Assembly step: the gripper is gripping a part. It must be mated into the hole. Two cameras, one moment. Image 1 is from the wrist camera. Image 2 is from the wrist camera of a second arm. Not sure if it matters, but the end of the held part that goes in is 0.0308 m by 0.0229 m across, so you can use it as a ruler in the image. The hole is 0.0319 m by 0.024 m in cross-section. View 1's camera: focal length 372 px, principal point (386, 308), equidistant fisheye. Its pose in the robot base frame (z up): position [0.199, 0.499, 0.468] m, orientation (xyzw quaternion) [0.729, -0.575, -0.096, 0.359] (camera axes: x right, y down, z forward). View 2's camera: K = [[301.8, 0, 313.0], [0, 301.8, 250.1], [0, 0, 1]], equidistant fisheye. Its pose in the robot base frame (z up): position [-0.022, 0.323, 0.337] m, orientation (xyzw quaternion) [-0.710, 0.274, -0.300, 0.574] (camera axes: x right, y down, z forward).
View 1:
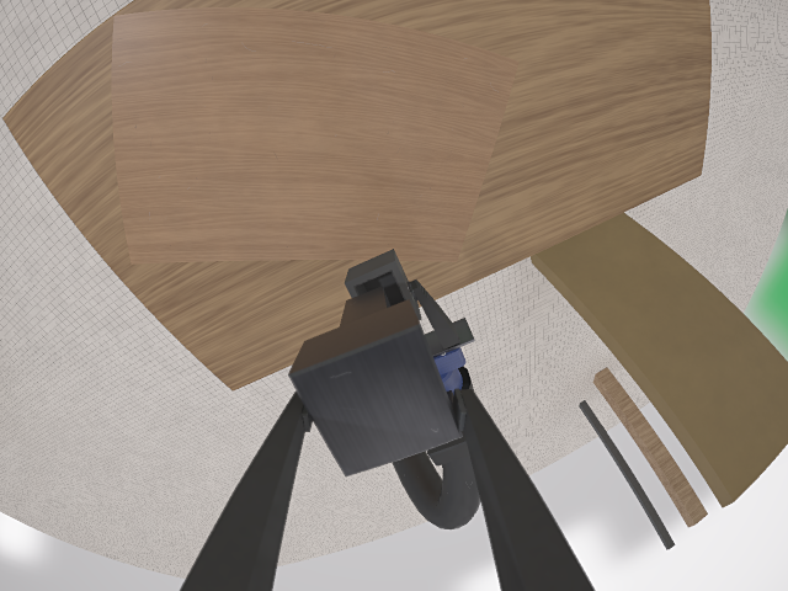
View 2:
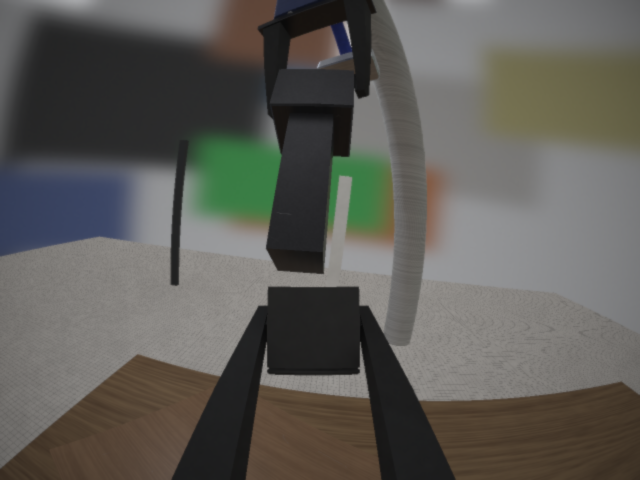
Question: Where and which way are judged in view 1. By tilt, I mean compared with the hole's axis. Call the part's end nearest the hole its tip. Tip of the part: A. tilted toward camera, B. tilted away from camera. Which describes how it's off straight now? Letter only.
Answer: B

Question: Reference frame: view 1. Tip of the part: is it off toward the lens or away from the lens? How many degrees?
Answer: Away from the lens, 8°

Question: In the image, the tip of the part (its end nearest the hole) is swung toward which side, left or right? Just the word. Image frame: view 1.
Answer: left

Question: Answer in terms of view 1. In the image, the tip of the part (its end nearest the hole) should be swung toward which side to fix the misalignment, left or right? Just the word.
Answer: right

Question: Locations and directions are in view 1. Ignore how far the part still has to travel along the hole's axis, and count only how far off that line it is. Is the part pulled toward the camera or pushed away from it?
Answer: pushed

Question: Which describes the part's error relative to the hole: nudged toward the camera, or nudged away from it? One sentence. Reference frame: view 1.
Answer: It's nudged away from the camera.

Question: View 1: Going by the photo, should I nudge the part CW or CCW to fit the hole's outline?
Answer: Nudge it 3° CCW.

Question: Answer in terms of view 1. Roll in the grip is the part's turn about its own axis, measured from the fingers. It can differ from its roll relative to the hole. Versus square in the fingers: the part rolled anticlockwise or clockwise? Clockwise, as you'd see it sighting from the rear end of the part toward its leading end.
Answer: Anticlockwise

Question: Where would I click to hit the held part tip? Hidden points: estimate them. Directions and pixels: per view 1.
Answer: (374, 316)

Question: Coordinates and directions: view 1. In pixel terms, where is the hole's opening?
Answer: (383, 301)

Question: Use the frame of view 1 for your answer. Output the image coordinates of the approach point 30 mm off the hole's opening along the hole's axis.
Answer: (384, 321)

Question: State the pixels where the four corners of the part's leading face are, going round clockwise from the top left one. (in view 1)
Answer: (346, 300), (382, 285), (401, 332), (366, 346)

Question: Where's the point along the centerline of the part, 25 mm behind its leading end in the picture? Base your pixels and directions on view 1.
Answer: (374, 329)

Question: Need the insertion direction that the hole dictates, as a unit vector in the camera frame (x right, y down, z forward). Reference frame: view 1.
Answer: [-0.01, -0.38, 0.93]

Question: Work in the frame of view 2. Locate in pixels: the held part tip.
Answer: (297, 262)

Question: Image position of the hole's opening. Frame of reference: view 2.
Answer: (313, 292)

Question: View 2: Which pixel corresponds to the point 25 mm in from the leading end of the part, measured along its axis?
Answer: (303, 212)

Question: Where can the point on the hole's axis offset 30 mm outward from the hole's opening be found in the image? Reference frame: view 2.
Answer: (313, 227)

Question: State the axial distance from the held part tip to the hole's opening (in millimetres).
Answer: 13.3 mm

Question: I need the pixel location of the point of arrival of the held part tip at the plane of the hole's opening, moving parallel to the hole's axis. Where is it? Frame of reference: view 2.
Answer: (297, 292)

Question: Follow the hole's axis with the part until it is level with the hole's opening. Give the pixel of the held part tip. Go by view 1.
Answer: (374, 308)
